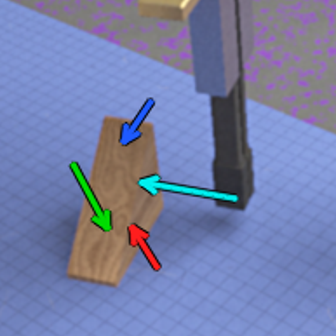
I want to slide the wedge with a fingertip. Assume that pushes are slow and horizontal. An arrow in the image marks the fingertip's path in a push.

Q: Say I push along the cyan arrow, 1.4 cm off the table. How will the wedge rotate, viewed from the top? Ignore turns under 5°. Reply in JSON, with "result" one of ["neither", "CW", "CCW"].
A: {"result": "CCW"}
